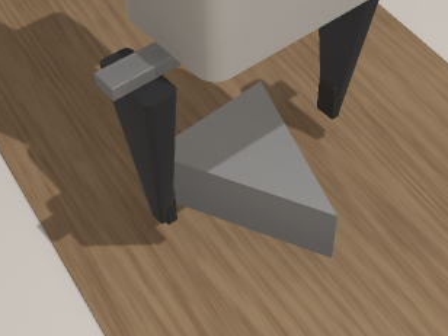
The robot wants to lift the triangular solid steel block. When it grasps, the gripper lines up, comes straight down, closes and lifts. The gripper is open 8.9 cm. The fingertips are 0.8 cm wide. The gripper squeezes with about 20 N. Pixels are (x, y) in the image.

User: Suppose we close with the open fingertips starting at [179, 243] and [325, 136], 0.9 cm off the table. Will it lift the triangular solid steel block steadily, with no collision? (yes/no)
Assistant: yes
